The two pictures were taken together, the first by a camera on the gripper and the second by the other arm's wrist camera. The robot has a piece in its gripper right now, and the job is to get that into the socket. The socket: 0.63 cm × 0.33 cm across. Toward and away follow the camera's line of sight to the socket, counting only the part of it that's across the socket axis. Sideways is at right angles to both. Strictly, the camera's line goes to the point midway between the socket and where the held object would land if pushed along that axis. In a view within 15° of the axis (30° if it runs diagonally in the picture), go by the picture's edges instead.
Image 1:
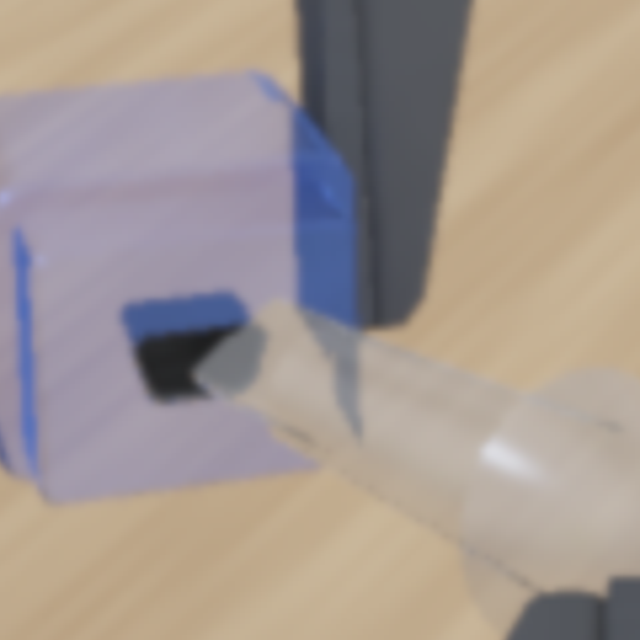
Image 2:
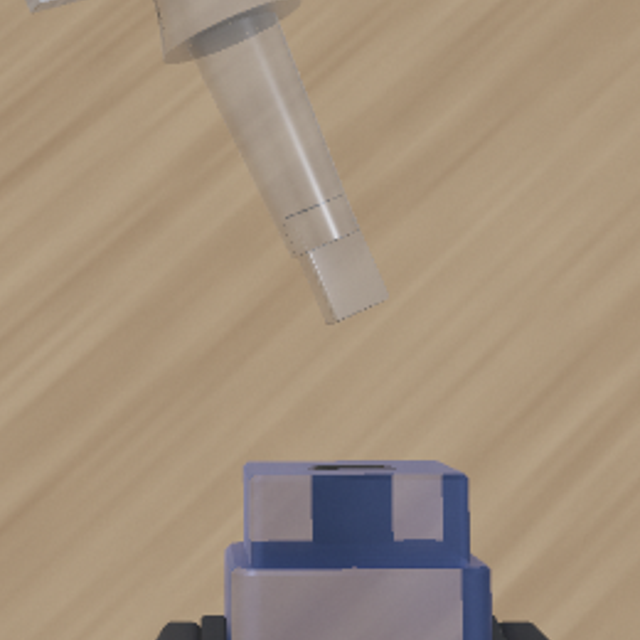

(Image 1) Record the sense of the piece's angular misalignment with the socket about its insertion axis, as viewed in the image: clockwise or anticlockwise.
anticlockwise
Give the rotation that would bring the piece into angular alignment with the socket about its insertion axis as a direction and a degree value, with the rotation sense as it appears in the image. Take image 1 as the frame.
clockwise 29 deg
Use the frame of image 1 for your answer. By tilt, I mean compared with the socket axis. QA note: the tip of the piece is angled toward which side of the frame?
Left
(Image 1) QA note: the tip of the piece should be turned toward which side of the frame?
Right
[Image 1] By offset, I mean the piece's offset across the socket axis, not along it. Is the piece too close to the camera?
Yes.
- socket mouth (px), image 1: (201, 363)
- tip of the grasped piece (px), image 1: (245, 352)
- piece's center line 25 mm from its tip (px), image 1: (593, 516)
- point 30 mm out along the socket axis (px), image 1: (333, 614)
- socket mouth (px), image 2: (350, 467)
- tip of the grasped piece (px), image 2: (355, 313)
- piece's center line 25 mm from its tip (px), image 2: (225, 15)
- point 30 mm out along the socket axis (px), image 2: (345, 90)
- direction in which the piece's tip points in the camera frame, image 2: [0.40, 0.92, -0.06]
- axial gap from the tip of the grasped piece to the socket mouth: 12.0 mm
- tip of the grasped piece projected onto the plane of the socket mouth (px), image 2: (357, 472)
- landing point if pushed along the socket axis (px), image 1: (197, 270)
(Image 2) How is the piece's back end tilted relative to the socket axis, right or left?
left
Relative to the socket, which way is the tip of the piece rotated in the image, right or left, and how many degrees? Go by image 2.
Right, 23 degrees
